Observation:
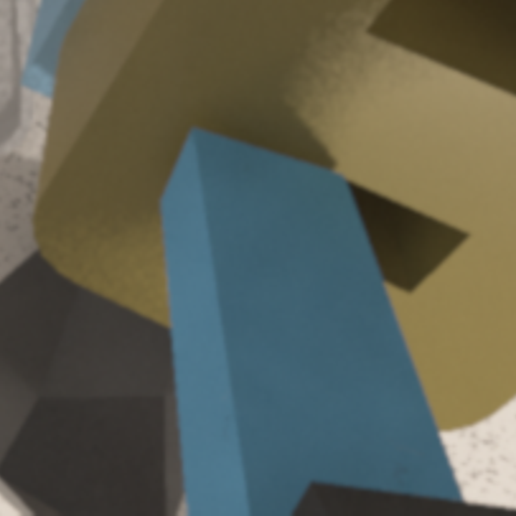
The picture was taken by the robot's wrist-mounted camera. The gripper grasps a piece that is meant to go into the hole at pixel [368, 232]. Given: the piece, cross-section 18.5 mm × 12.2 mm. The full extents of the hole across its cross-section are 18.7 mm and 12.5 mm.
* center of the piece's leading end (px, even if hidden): [248, 186]
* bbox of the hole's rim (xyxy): [272, 169, 471, 294]
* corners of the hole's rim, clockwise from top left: [324, 169], [471, 234], [410, 294], [272, 231]
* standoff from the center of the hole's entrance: 1.8 mm
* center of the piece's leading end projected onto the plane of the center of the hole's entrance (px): [247, 176]
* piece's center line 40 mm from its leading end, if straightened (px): [281, 483]

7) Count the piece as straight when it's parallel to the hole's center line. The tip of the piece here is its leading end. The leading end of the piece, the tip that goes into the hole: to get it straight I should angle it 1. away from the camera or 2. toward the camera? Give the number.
2

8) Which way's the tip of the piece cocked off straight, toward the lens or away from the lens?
Away

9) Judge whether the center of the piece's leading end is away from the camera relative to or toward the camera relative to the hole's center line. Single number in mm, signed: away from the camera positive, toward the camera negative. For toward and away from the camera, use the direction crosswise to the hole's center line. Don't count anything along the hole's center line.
-10.0

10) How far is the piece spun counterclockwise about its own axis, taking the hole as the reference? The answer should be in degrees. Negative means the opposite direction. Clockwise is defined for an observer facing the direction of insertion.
8

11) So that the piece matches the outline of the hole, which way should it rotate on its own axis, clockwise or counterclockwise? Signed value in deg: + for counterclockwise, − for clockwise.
-8

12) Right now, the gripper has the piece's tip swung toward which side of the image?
Left

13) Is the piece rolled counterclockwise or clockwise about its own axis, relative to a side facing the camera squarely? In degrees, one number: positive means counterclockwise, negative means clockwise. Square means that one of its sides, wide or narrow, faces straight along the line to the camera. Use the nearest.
-30
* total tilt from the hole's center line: 6°
